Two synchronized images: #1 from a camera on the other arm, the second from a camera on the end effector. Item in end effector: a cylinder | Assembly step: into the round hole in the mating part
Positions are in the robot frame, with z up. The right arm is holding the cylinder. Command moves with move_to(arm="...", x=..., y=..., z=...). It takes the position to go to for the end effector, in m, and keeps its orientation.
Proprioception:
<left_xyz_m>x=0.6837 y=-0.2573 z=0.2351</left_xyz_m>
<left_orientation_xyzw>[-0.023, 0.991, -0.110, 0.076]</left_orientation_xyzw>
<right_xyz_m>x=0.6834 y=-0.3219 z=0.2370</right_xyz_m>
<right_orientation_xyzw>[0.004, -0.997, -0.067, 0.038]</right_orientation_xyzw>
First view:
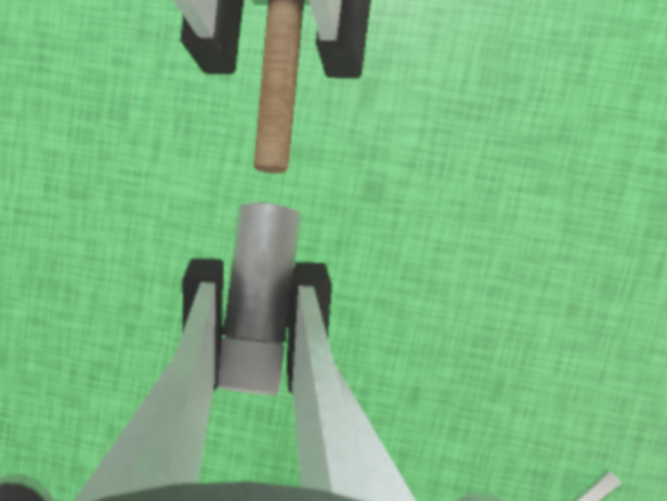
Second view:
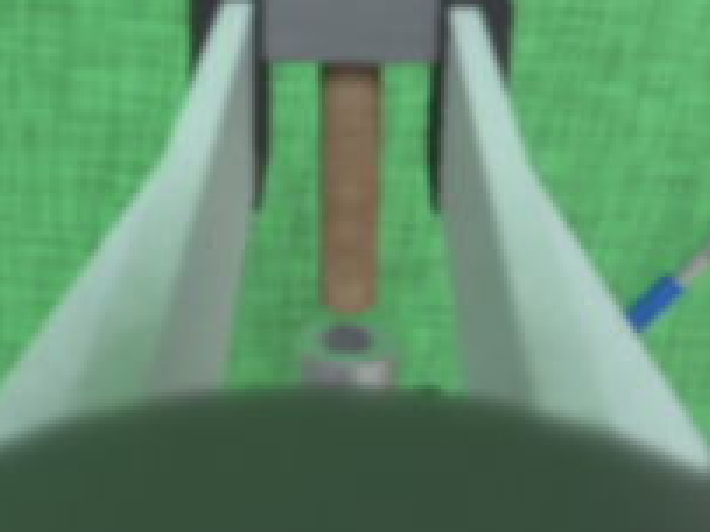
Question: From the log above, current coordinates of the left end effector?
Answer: x=0.6837 y=-0.2573 z=0.2351
